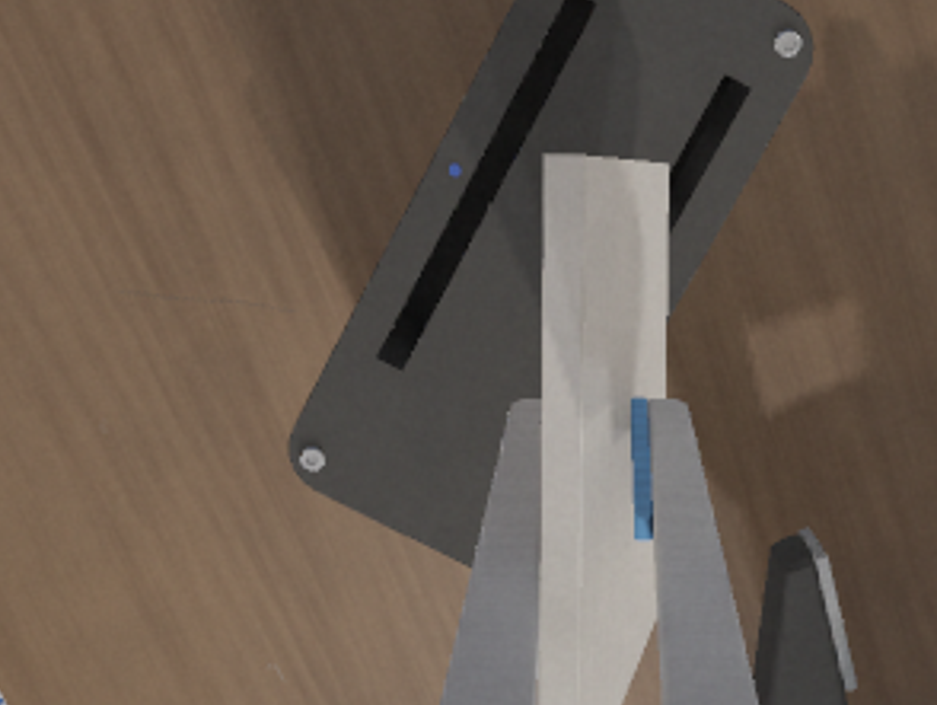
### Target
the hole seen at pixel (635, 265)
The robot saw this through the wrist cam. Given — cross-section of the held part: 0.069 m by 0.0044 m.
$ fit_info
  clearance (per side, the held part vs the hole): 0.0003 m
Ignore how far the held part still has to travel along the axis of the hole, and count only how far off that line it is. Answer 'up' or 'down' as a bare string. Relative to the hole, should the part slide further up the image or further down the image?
up
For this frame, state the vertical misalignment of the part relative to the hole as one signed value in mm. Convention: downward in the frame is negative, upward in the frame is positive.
-15.3 mm
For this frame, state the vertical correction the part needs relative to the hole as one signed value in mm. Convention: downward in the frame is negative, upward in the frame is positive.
+15.3 mm
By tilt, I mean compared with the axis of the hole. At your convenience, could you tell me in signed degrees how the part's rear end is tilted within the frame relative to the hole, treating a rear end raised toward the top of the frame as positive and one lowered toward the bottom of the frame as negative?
+8°
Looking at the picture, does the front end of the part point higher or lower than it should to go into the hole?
lower
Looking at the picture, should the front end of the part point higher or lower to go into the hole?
higher
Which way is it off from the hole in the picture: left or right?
Right
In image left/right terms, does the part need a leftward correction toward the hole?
Yes
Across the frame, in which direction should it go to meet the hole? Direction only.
left
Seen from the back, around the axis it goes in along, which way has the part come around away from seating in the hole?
Counterclockwise
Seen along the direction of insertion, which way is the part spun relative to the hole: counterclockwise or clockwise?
It's spun counterclockwise.
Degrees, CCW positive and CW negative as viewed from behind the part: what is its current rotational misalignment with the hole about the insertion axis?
28°
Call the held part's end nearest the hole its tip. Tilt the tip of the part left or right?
Left
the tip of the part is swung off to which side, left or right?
right
